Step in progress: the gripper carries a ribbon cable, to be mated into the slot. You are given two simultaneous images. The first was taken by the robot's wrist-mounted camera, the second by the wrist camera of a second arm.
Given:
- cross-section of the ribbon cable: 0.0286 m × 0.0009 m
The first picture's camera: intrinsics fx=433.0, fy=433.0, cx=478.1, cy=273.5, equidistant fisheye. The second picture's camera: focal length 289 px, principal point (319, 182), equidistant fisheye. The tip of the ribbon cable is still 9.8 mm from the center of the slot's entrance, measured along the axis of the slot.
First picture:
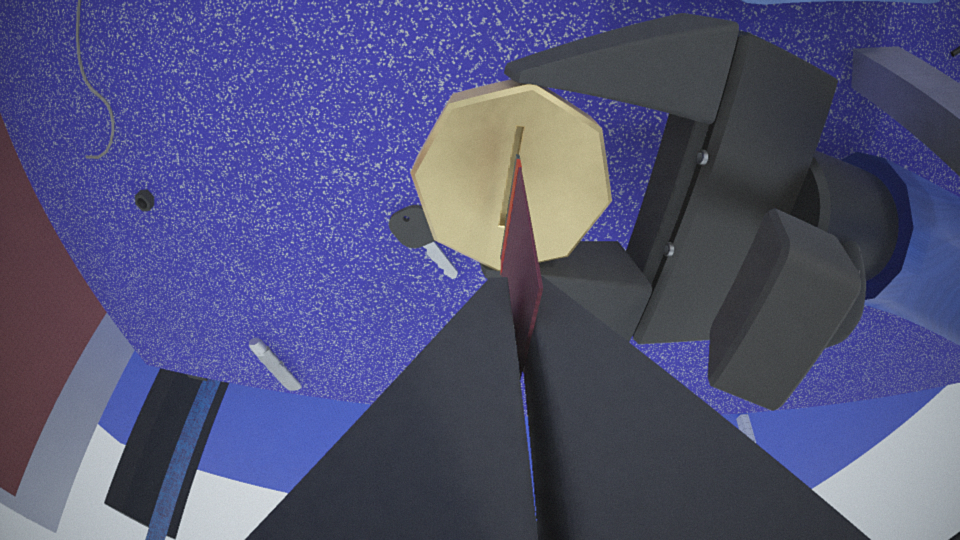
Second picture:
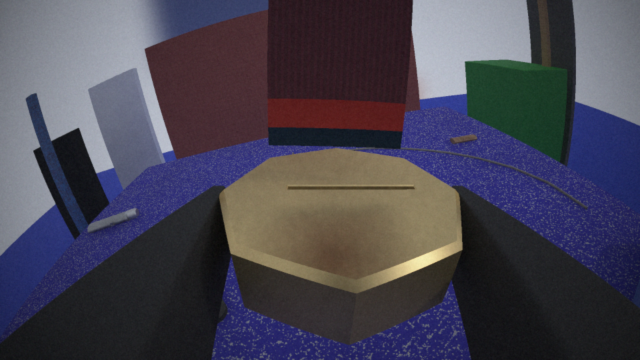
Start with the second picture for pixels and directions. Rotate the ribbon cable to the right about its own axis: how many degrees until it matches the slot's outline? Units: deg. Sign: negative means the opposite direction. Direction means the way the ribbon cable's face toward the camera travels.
-1

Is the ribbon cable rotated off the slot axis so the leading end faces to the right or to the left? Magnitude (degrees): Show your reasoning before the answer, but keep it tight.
Leading end at (335, 145)
20 mm back along its center line: (340, 51)
If it were straight, that would be at (337, 51)
The difference has a component of 2.8 px to the right
At about 5.09 px/mm, that's 2.8 / 5.09 = 0.6 mm
Its back end leans asin(0.6 / 20) = 2° that way, so its leading end points to the left
Final answer: 2 degrees left

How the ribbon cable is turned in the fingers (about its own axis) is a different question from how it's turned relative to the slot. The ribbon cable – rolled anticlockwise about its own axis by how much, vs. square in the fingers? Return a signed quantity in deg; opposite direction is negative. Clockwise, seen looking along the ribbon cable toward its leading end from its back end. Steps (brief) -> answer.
Across its leading end, its midline runs from (270, 144) to (398, 148)
Square in the fingers, that would run from (269, 147) to (395, 145)
So it's rolled about 8° clockwise
Final answer: -8

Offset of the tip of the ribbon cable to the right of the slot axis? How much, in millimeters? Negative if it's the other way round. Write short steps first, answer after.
Leading end at (335, 145), slot at (352, 187)
Gap along the axis ≈ 9.8 mm
Pushed straight in, it lands at (334, 186)
Its miss has a component of 18.1 px to the left
Scale that way ≈ 4.38 px/mm
Offset = 18.1 / 4.38 = 4.1 mm
Final answer: -4.1

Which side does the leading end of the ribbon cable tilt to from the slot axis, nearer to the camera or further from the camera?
Nearer

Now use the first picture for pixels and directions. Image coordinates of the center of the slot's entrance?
(511, 178)

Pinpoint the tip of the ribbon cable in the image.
(509, 207)

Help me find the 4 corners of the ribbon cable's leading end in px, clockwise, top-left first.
(515, 155), (519, 155), (503, 254), (500, 254)

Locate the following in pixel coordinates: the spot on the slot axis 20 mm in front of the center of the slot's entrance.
(516, 210)

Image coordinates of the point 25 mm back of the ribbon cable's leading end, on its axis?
(513, 256)

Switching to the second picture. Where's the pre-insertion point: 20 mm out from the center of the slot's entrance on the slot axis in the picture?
(356, 99)

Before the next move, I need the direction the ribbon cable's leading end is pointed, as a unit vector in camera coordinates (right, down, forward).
[-0.03, 0.90, 0.43]

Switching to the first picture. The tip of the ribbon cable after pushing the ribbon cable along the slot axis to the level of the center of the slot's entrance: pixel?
(507, 192)

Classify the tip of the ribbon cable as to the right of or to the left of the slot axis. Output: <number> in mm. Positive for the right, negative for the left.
-1.5

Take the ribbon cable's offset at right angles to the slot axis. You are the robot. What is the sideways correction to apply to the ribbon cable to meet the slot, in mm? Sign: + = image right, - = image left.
+1.5 mm
